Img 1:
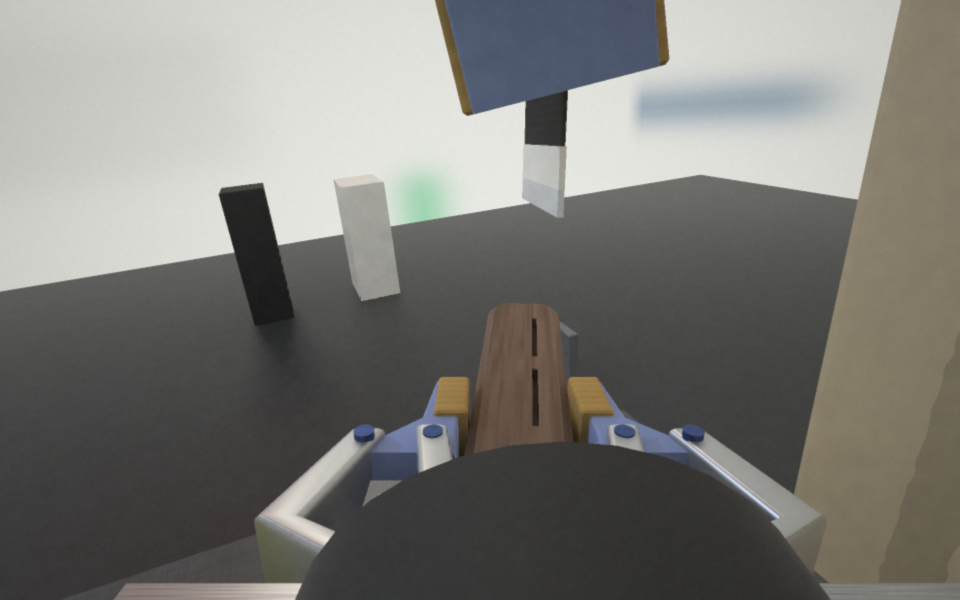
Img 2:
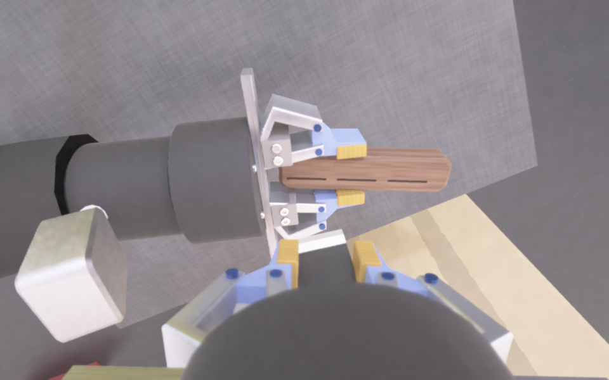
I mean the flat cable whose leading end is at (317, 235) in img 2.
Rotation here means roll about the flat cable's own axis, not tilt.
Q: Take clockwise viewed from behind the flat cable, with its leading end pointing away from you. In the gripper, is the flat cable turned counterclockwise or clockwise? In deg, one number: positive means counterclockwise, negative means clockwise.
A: 13
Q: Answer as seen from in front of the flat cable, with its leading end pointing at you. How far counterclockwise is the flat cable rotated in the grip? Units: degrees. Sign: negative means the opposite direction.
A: -13
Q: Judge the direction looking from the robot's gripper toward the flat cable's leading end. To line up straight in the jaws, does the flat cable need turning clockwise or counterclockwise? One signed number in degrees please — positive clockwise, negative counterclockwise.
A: 13
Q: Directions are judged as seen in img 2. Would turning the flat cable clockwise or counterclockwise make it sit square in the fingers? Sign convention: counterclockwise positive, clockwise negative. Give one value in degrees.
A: -13
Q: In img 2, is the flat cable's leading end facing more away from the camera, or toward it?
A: Away
